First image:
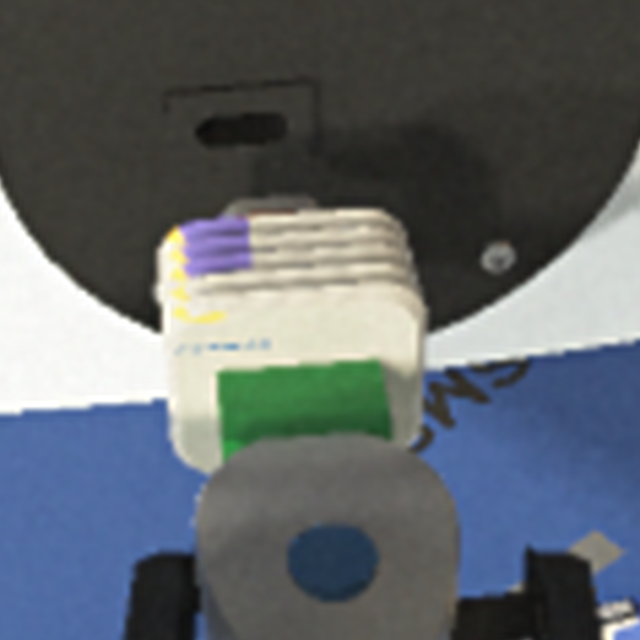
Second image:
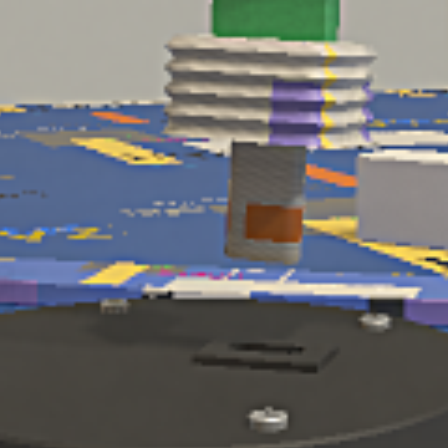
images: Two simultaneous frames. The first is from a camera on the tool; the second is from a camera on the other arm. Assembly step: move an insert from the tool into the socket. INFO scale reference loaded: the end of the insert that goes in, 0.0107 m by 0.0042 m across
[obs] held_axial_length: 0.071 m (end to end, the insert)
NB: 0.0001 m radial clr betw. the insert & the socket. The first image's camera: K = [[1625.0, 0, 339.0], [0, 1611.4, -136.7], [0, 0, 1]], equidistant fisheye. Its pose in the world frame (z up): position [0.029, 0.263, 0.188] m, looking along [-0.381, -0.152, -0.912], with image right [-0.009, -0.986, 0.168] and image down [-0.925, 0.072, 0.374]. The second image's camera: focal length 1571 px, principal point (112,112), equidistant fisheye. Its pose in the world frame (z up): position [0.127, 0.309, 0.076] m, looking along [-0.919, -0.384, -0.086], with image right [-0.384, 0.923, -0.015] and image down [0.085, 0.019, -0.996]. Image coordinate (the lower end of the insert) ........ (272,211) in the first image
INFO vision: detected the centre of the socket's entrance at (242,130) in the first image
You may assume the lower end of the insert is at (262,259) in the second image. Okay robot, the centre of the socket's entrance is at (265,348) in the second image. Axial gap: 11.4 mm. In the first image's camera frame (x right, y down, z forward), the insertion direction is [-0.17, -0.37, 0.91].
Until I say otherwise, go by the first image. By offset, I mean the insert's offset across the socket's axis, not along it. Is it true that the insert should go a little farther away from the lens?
No
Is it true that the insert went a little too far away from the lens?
Yes
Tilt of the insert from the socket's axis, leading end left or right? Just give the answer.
right
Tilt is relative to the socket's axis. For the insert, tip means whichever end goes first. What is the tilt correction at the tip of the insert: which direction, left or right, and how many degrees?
Left, 3°
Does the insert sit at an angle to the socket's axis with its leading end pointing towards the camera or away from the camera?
towards
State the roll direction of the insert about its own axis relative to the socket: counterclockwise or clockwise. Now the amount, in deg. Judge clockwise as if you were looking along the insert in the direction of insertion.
0 degrees
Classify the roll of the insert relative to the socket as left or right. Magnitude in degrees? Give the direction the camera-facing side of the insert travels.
0 degrees
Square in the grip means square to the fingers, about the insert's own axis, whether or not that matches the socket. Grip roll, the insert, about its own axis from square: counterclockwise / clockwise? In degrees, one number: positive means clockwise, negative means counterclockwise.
0
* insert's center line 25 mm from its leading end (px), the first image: (293,358)
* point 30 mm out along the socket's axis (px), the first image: (277,281)
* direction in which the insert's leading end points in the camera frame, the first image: [-0.12, -0.42, 0.90]
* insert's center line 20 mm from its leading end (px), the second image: (270,113)
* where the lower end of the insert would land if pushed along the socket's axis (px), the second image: (262,340)
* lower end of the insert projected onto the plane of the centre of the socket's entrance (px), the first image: (259,157)
